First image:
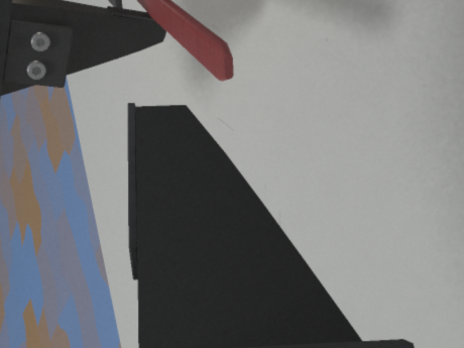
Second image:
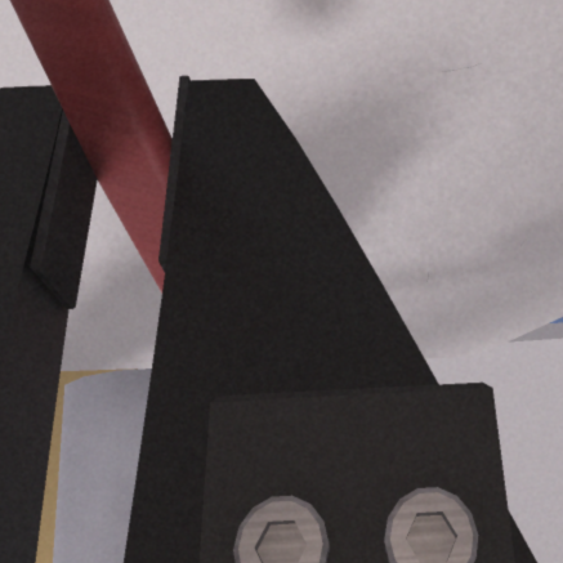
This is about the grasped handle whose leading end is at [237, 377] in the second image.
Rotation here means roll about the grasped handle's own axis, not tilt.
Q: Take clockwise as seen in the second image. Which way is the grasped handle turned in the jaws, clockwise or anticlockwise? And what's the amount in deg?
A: Clockwise, 18°
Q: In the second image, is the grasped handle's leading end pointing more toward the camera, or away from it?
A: Away
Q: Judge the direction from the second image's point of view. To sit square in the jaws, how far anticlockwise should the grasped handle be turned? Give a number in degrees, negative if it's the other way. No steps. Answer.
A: 18
